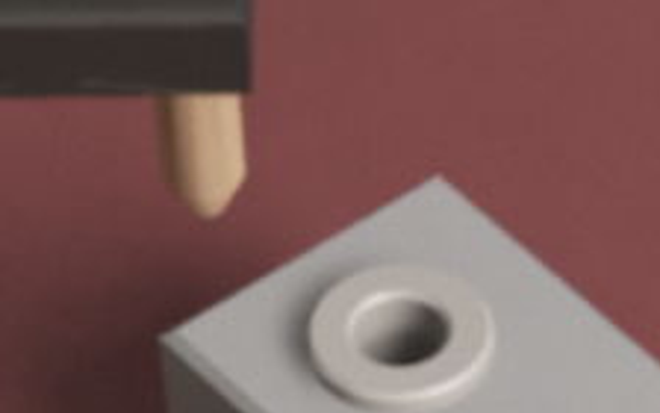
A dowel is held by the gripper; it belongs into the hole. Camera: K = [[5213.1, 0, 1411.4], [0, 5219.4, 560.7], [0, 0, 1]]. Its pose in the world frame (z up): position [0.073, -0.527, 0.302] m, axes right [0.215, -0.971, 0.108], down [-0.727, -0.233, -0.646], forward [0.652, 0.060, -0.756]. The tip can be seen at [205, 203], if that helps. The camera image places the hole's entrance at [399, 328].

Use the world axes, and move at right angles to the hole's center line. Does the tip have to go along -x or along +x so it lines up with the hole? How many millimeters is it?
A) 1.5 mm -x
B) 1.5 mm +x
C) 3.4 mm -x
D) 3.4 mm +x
D
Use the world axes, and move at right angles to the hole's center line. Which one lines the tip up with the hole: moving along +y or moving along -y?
-y
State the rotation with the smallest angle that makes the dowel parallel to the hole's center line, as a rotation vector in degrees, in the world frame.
[0, 1, 0]
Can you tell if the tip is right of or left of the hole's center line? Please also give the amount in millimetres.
left, 12.6 mm
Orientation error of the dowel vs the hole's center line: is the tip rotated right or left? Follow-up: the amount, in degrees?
0°
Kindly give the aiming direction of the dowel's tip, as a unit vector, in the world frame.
[0.02, 0.01, -1.00]
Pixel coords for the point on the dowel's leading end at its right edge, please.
[224, 202]
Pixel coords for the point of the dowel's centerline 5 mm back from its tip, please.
[200, 153]
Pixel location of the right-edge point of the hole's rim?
[447, 325]
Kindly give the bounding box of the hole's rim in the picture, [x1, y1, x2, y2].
[352, 294, 447, 363]
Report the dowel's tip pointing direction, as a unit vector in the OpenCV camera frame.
[-0.11, 0.63, 0.77]
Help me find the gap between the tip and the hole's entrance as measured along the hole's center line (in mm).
12.0 mm
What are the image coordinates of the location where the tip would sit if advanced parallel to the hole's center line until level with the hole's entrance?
[216, 322]
